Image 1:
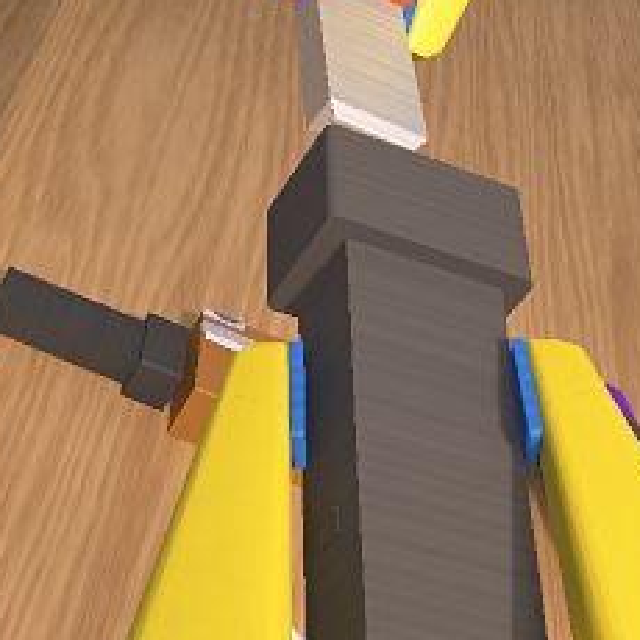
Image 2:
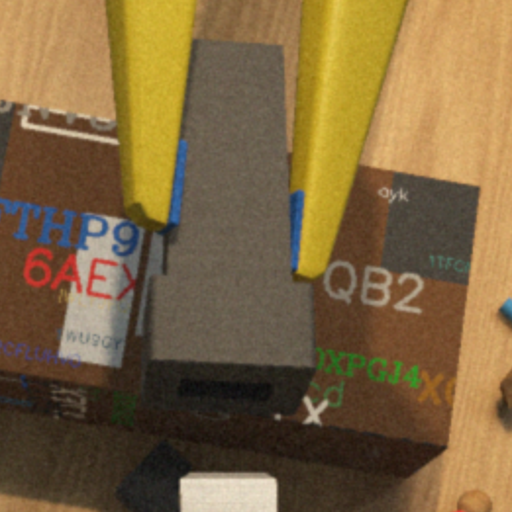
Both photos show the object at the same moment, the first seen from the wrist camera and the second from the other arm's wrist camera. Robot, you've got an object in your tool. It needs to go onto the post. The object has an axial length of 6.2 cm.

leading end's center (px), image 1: (392, 200)
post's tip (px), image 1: (368, 142)
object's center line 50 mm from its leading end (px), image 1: (421, 578)
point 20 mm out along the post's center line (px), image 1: (385, 253)
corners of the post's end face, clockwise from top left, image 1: (335, 117), (413, 150), (401, 165), (323, 133)
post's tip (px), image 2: (226, 476)
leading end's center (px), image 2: (225, 390)
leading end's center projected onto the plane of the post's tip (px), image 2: (226, 471)
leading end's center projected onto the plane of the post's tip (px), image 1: (380, 129)
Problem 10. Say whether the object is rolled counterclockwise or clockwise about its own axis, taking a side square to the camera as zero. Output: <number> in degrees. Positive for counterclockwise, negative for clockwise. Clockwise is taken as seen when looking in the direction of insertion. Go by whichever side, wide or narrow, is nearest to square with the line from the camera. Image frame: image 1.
-32
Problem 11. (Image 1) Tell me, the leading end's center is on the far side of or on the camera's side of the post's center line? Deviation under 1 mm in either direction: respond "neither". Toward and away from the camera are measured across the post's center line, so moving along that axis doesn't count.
camera's side
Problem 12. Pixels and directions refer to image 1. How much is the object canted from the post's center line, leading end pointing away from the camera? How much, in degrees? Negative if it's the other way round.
-3
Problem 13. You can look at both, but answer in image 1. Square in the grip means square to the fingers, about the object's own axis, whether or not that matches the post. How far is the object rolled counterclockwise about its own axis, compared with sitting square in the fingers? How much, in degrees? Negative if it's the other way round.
-27
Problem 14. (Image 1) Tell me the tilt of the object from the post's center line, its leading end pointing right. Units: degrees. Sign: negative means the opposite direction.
+3
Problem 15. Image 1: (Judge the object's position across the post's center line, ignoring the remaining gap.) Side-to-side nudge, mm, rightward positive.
-1.7 mm
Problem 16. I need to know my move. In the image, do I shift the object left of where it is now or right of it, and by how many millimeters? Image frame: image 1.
Left of it, 1.7 mm
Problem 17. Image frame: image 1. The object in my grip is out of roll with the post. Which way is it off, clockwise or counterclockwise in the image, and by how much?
Counterclockwise, by 4°.
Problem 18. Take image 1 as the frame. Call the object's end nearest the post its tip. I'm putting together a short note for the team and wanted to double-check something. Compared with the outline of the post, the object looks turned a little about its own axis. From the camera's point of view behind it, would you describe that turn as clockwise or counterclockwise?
Counterclockwise
